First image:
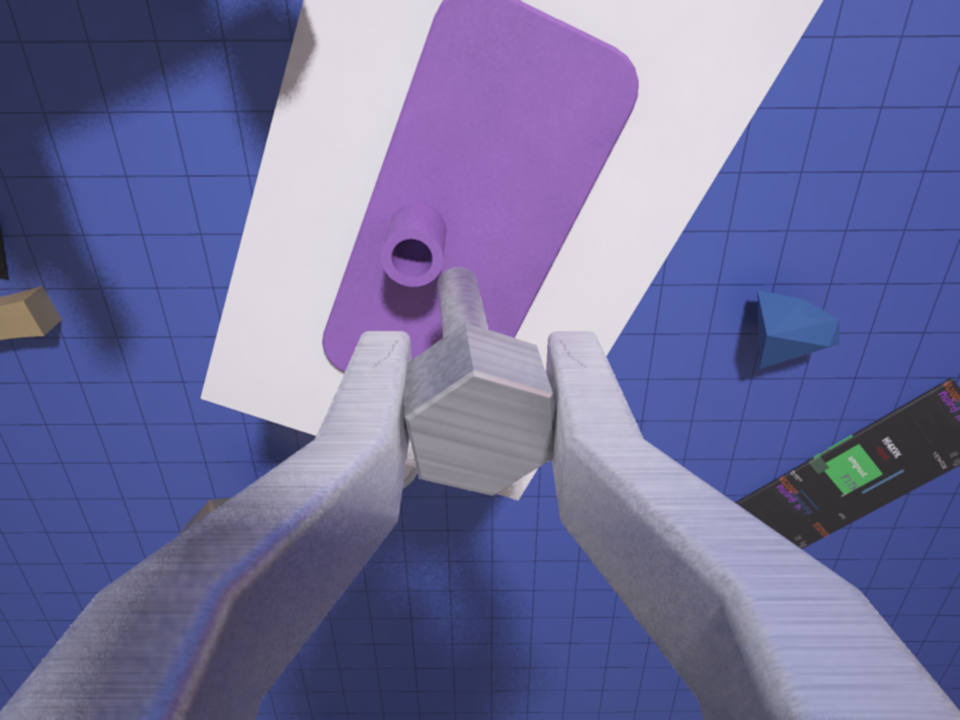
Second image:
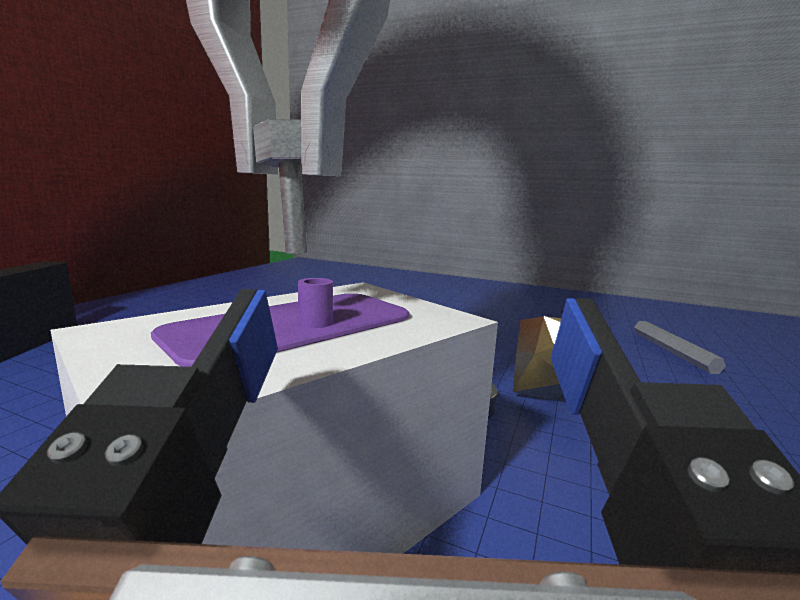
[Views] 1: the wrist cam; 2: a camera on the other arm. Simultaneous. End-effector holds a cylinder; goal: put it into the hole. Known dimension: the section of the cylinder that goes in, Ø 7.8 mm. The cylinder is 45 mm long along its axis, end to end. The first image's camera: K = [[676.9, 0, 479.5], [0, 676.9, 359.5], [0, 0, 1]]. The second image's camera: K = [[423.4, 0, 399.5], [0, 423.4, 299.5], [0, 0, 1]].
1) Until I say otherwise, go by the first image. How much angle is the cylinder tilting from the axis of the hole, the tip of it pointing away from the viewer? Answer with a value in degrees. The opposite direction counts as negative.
-2
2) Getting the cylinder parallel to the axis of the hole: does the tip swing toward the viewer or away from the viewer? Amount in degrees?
Away, 2°
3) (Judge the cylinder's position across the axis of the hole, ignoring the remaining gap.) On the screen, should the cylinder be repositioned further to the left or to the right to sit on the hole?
It should be repositioned further to the left.
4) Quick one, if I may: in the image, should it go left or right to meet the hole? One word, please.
left
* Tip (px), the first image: (457, 285)
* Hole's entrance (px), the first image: (412, 258)
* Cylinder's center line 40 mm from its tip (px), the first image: (480, 417)
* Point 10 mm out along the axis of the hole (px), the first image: (407, 278)
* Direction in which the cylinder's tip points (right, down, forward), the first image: [-0.11, -0.56, 0.82]
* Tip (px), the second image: (296, 252)
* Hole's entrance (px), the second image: (315, 281)
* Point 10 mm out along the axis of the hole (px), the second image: (315, 254)
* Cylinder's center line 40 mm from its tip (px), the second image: (287, 140)
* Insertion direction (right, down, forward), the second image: [-0.04, 0.97, 0.26]
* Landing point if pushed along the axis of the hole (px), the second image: (297, 277)
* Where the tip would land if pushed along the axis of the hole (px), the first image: (458, 265)
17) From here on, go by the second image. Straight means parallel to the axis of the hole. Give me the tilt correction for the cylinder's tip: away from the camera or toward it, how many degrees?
Away from the camera, 6°
